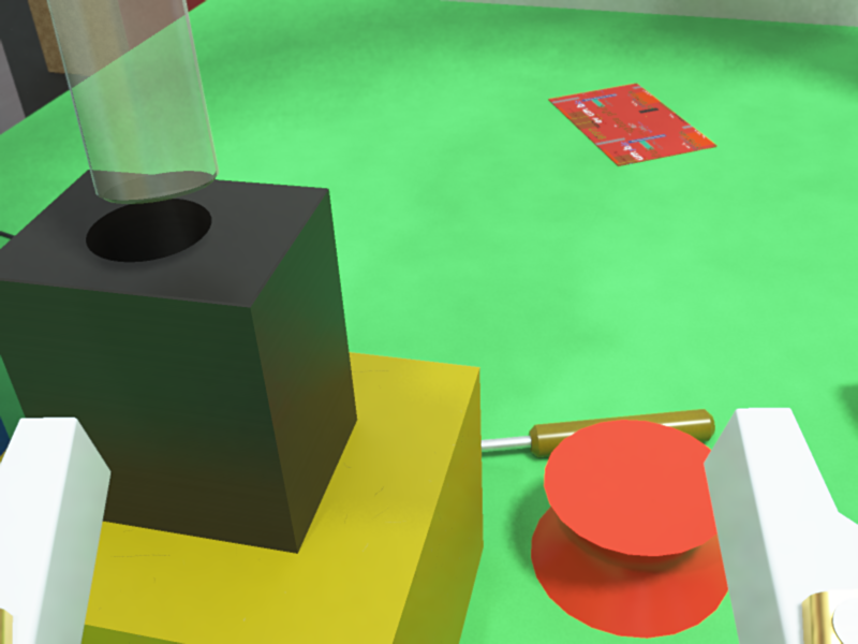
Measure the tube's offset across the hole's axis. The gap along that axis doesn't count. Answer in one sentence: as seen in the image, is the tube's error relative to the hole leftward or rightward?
Its error is rightward.
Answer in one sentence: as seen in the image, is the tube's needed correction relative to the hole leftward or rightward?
Its needed correction is leftward.
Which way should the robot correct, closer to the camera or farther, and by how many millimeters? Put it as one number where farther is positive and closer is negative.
+11.6 mm
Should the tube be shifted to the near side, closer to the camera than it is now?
No
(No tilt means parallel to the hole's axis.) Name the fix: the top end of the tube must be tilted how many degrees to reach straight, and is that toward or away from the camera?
12 degrees toward the camera
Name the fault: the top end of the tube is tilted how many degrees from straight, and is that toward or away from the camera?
12 degrees away from the camera
